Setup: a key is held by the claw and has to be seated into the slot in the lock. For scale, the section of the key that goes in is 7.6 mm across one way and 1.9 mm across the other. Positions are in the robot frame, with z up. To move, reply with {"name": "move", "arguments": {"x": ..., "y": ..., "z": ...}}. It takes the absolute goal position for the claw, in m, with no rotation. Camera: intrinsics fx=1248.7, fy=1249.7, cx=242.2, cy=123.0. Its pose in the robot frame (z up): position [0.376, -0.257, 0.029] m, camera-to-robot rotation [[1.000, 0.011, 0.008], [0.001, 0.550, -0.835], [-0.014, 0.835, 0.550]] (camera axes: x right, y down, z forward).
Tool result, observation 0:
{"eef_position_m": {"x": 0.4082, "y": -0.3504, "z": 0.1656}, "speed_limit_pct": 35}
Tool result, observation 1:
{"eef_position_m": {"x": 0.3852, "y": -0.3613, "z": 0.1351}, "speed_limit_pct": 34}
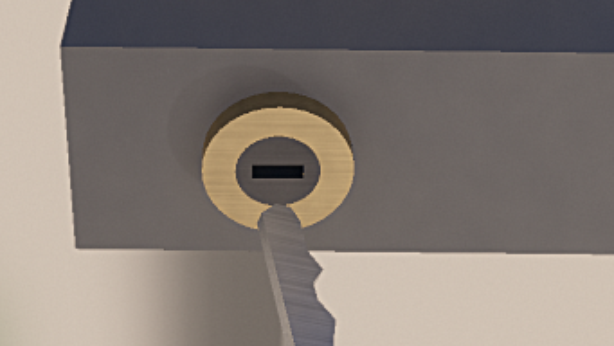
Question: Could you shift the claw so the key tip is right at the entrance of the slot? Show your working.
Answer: Now at {"x": 0.3852, "y": -0.3613, "z": 0.1351}
Move by {"x": 0.0003, "y": -0.0200, "z": 0.0075}
x: 0.3852 + 0.0003 = 0.3855
y: -0.3613 - 0.0200 = -0.3813
z: 0.1351 + 0.0075 = 0.1426
Final answer: {"name": "move", "arguments": {"x": 0.3855, "y": -0.3813, "z": 0.1426}}
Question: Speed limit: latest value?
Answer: 34%
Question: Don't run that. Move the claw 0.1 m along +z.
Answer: {"name": "move", "arguments": {"x": 0.3852, "y": -0.3613, "z": 0.2351}}
